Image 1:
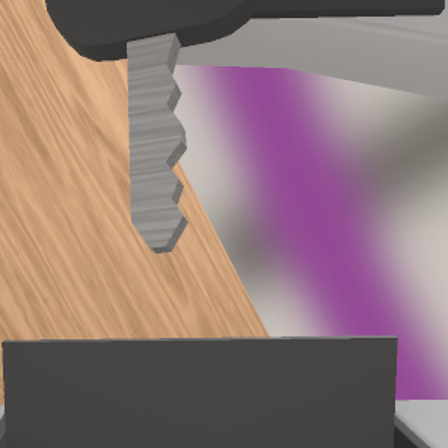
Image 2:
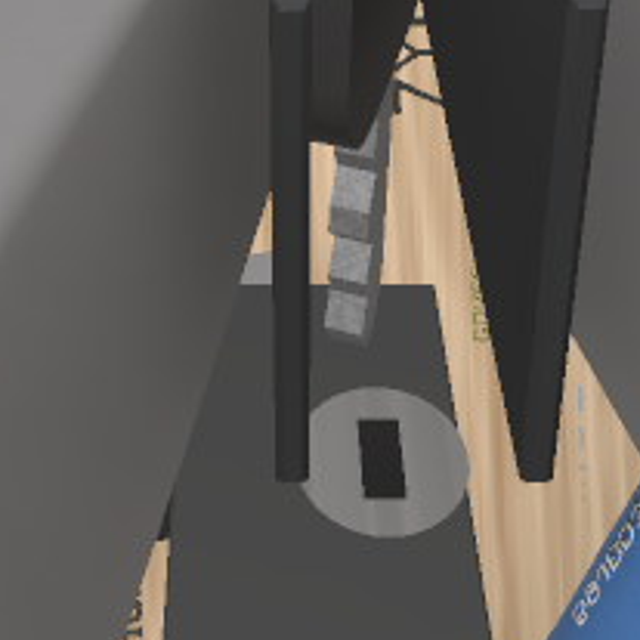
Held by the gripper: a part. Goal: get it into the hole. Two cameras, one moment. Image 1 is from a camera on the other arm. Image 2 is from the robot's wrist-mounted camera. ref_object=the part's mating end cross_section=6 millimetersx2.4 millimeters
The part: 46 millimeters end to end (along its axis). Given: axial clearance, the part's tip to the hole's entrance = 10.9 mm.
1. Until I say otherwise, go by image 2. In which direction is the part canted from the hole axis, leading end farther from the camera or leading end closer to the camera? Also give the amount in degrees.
0.6 degrees closer

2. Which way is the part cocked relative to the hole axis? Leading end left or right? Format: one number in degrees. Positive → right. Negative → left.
-1.1

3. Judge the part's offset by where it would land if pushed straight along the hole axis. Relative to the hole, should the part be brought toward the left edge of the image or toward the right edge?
It should be brought toward the right edge.

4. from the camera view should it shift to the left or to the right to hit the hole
to the right

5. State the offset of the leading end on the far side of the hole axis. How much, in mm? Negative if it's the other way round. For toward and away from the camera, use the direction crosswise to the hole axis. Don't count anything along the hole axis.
0.7

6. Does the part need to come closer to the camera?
Yes.

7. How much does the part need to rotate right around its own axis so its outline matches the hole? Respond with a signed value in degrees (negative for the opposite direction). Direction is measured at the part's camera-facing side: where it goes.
17.4

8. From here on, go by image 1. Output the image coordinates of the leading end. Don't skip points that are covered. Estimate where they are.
(160, 250)

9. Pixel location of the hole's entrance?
(168, 351)

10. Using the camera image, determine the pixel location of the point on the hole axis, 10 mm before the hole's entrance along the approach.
(168, 262)

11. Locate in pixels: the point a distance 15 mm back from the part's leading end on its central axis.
(158, 107)

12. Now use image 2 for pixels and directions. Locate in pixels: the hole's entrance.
(381, 458)

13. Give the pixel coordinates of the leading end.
(351, 332)

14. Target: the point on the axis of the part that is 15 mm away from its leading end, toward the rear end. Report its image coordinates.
(361, 150)

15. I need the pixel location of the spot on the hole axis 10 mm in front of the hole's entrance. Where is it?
(385, 353)

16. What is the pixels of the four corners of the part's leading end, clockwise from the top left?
(337, 318), (373, 326), (366, 346), (330, 337)

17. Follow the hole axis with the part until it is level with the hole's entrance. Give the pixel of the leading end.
(349, 447)

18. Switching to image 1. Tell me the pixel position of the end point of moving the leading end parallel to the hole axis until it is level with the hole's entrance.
(161, 349)

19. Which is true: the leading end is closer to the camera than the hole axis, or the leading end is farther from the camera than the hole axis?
Closer
